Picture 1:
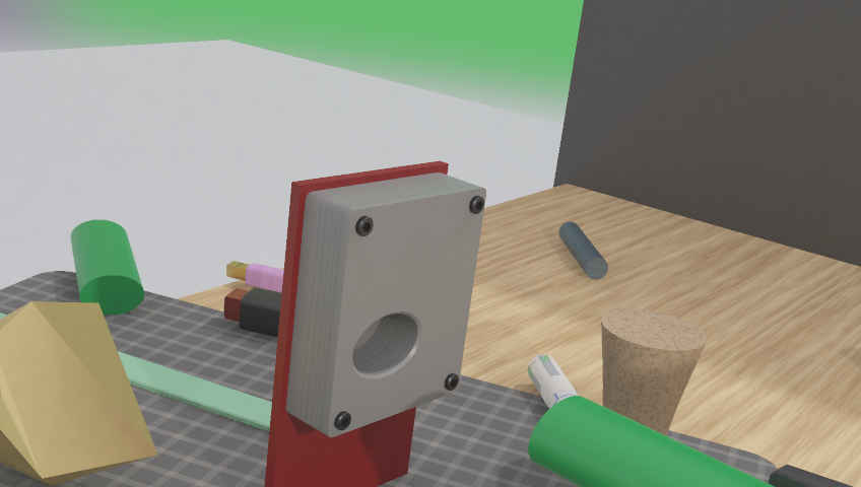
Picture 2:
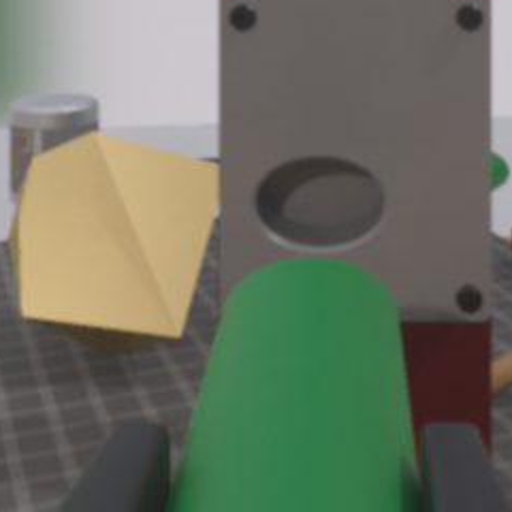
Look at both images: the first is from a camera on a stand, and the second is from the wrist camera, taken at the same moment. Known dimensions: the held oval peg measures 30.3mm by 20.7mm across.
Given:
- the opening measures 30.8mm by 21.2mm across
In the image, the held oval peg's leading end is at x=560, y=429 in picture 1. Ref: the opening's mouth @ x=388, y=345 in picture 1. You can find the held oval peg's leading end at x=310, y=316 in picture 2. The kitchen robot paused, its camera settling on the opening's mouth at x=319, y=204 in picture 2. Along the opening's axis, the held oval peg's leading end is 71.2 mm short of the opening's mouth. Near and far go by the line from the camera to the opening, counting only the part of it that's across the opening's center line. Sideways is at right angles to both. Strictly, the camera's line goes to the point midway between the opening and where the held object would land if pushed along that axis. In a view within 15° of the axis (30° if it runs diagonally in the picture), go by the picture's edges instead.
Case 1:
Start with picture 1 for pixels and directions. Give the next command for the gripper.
It's lined up and straight, so push it straight in.

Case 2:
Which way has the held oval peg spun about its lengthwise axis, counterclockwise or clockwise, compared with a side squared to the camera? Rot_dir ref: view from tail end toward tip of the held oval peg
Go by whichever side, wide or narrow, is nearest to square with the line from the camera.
counterclockwise
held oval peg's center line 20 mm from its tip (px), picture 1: x=617, y=458
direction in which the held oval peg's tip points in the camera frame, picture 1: [-0.73, -0.30, 0.62]
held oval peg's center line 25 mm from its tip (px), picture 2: x=305, y=379
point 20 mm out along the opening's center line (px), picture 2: x=317, y=229
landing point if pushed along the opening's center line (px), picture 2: x=320, y=203
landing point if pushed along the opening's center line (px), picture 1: x=388, y=344
